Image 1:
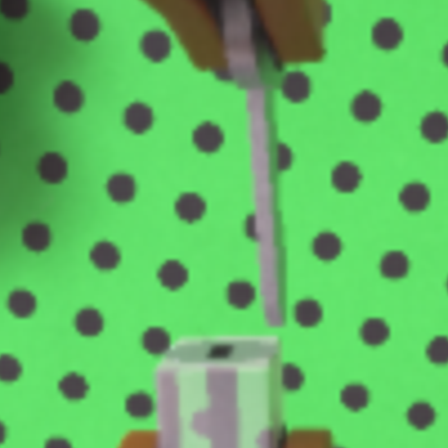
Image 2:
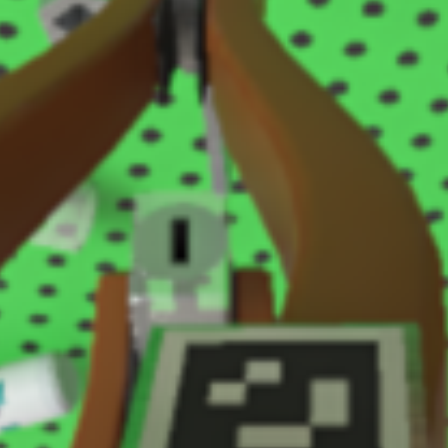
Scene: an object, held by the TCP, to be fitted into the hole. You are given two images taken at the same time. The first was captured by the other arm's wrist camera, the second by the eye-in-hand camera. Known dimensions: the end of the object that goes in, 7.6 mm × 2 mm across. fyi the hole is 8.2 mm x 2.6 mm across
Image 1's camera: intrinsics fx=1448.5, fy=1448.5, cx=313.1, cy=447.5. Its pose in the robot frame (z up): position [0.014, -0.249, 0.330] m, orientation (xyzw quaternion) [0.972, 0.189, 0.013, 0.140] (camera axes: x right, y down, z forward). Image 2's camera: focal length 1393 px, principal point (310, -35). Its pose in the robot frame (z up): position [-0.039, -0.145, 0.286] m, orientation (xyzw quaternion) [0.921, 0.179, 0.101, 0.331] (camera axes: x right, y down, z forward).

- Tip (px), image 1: (277, 325)
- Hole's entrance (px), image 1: (220, 351)
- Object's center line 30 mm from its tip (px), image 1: (259, 72)
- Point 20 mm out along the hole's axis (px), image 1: (211, 179)
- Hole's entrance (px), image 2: (179, 241)
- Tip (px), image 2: (224, 189)
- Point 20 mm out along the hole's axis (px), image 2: (169, 141)
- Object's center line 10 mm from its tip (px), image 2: (218, 138)
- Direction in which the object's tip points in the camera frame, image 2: [0.04, 0.79, 0.61]
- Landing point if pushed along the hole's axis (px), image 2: (224, 196)
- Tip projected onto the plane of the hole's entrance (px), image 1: (277, 337)
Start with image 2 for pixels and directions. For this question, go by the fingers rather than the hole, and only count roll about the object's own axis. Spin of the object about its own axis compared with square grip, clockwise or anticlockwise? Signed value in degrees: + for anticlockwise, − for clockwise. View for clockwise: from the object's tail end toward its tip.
-2
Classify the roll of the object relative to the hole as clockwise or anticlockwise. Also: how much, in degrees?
Clockwise, 6 degrees
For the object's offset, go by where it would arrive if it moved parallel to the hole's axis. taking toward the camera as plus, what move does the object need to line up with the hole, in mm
+7.3 mm
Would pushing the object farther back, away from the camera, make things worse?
Yes
